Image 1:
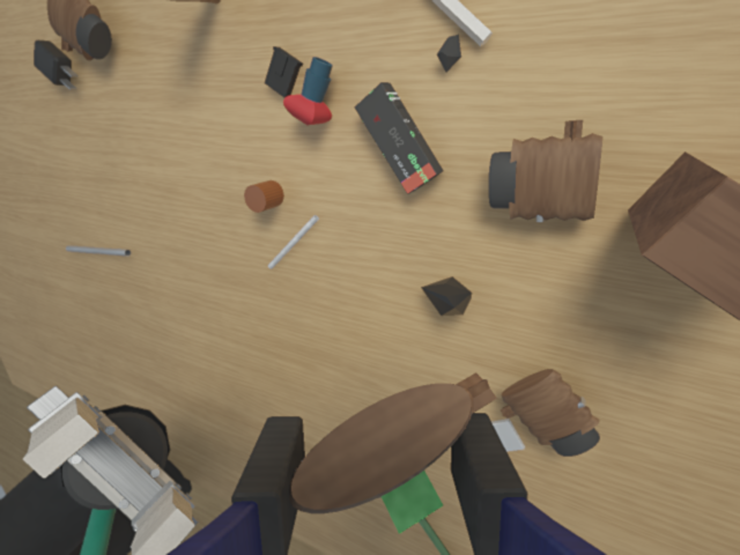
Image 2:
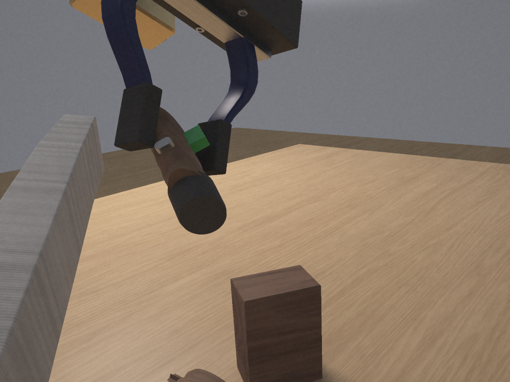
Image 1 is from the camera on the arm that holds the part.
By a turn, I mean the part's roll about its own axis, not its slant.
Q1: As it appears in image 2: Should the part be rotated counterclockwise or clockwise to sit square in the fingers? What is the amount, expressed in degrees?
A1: 27 deg counterclockwise
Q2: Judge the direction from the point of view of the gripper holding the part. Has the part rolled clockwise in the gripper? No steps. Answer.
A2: No
